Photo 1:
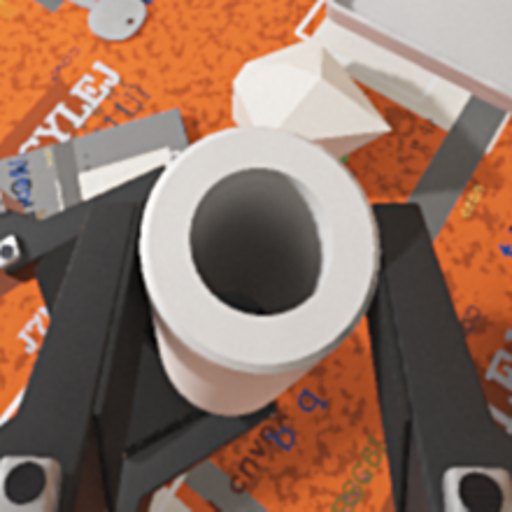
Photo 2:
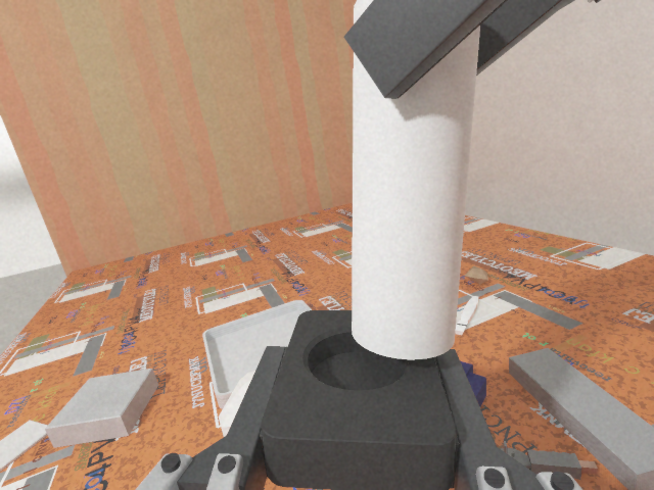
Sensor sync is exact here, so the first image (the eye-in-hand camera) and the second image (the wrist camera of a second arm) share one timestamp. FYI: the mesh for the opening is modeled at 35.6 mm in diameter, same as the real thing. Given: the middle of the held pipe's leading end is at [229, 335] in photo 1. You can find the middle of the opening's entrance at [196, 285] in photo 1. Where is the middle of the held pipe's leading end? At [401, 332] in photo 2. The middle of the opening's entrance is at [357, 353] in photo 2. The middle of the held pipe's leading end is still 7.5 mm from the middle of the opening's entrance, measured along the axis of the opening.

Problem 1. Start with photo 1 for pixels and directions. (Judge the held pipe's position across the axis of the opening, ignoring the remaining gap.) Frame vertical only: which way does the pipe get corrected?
Toward the top
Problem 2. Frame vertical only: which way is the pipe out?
Toward the bottom
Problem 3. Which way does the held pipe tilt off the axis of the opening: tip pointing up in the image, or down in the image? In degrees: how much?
0 degrees
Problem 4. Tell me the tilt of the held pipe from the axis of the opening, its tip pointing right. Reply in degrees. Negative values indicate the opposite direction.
-3
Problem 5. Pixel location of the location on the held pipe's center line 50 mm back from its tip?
[240, 300]
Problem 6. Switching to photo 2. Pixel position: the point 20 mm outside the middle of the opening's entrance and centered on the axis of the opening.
[355, 302]
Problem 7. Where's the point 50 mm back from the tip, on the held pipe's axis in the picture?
[408, 189]
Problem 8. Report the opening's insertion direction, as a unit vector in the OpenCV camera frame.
[0.04, 0.96, 0.29]
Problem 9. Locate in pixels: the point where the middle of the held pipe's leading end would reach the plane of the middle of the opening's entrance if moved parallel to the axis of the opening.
[401, 350]
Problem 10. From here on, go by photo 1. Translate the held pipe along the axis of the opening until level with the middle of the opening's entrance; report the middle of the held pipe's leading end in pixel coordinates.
[230, 339]
